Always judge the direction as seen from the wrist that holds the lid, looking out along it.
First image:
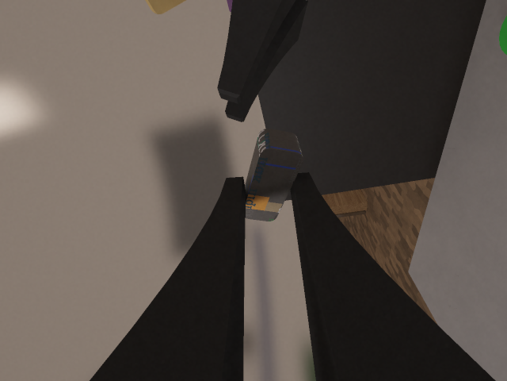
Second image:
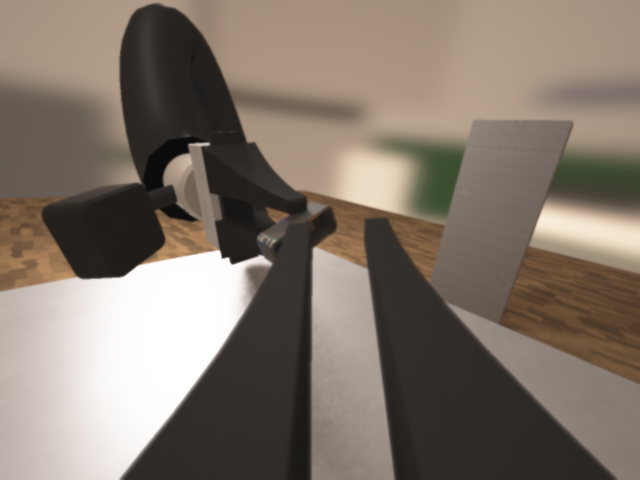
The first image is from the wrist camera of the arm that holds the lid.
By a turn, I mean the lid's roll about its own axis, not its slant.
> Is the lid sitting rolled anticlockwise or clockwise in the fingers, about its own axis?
Clockwise
